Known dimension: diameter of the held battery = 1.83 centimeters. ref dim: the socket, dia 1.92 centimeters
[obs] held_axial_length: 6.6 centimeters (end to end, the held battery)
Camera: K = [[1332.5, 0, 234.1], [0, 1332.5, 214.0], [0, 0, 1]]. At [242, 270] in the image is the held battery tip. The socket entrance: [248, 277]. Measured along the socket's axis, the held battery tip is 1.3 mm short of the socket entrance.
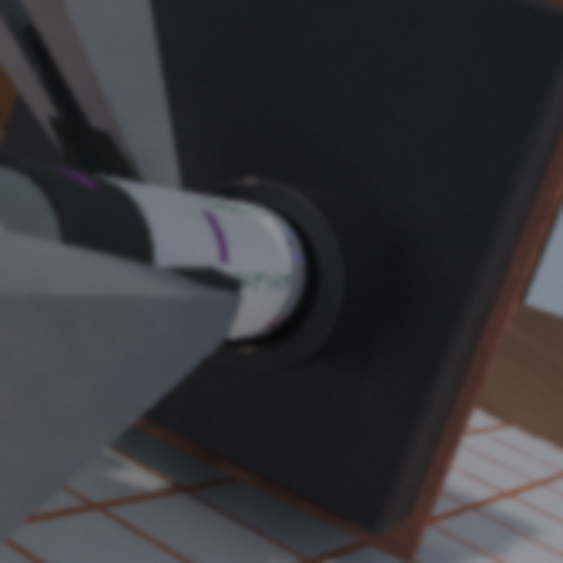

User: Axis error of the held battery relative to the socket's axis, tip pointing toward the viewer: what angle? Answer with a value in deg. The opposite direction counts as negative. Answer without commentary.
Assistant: 0.3
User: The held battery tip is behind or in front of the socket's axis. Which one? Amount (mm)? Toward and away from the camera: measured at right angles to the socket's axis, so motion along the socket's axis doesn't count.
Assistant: 0 mm
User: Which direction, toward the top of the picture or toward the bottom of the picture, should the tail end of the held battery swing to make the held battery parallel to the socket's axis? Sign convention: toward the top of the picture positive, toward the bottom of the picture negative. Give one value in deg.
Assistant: -1.9
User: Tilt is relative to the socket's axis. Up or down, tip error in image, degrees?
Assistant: Down 1.9°
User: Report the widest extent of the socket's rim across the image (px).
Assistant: 138
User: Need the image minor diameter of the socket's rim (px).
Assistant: 128
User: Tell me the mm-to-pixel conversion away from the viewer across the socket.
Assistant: 6.7
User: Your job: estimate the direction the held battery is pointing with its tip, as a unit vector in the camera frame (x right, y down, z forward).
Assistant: [0.38, 0.06, 0.92]
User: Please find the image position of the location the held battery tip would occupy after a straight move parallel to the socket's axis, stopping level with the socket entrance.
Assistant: [245, 270]
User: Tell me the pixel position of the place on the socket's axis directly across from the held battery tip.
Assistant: [245, 277]
